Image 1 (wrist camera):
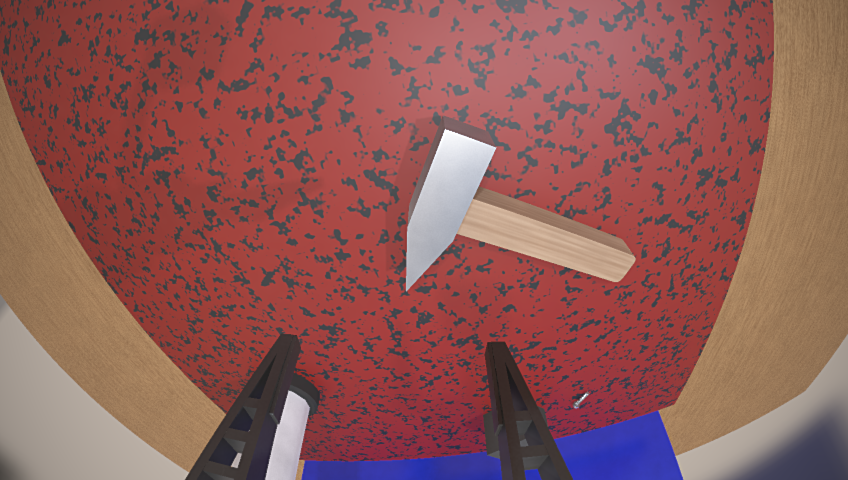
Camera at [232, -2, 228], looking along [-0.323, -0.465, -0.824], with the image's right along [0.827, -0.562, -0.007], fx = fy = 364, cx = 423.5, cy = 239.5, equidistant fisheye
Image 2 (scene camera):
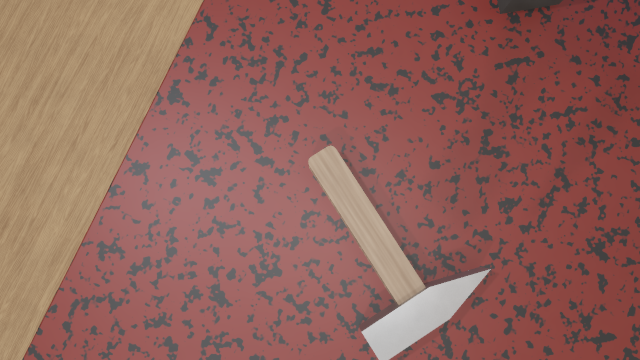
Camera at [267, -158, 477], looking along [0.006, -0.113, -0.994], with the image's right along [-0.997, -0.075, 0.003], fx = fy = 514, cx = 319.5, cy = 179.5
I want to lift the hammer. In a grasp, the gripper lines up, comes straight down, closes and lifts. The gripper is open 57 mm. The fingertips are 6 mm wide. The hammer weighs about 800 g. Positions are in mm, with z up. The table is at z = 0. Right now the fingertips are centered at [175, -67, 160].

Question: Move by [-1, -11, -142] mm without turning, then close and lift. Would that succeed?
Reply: No

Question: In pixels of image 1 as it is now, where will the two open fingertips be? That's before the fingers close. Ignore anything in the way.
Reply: [373, 175] and [463, 177]

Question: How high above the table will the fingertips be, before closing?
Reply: 18 mm

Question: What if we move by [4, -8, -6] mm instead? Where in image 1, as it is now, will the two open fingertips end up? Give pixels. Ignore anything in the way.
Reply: [330, 337] and [506, 341]

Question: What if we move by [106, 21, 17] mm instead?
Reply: [661, 101] and [822, 152]

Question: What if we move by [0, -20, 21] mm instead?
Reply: [331, 428] and [520, 431]

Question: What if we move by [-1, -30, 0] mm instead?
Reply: [359, 388] and [520, 389]

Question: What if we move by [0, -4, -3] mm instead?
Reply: [311, 340] and [490, 346]

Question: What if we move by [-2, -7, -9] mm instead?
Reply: [316, 334] and [486, 339]

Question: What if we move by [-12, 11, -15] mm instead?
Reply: [264, 299] and [431, 306]

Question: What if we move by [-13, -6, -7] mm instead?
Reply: [292, 346] and [456, 353]
